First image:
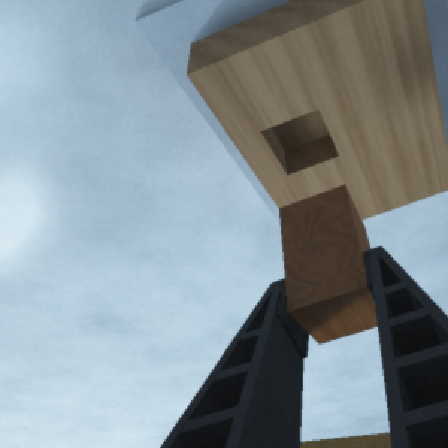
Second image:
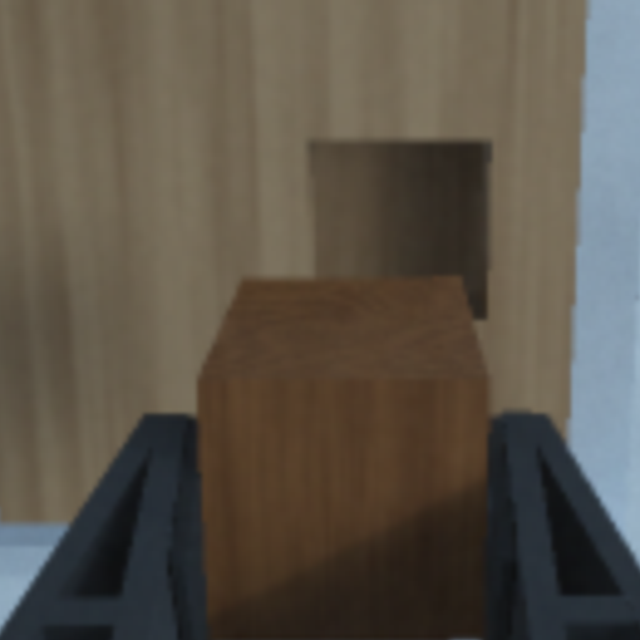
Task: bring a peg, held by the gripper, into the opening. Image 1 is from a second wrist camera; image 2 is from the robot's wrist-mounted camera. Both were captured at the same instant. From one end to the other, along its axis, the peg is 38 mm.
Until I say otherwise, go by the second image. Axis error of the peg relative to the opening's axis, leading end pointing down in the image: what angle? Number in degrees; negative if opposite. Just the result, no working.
0

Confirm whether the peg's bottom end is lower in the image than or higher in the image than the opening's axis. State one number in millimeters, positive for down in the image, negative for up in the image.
6.7

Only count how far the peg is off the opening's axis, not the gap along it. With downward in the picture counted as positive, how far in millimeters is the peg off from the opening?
+6.7 mm
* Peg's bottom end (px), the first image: [324, 218]
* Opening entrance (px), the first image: [301, 144]
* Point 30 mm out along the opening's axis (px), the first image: [309, 193]
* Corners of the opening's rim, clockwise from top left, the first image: [260, 131], [318, 109], [339, 156], [287, 175]
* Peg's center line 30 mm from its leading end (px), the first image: [337, 293]
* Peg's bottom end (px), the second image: [353, 382]
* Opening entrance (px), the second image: [399, 232]
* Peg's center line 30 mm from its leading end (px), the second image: [346, 481]
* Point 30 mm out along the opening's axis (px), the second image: [403, 276]
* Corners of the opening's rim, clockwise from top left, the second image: [307, 140], [491, 140], [487, 319], [310, 320]
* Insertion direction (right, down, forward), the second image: [-0.01, -0.32, 0.95]
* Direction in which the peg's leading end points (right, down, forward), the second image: [-0.01, -0.32, 0.95]
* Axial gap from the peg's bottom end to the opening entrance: 51.5 mm
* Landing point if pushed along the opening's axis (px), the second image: [359, 279]
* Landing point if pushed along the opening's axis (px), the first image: [308, 127]
